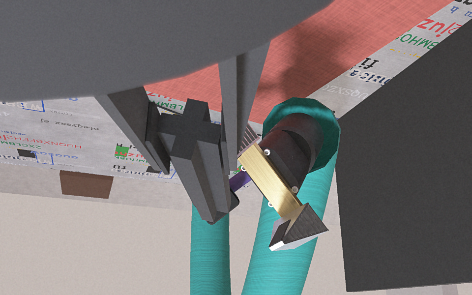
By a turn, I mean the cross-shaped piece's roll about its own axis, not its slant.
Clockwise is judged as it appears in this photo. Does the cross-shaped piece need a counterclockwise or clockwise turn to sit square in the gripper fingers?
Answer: Counterclockwise
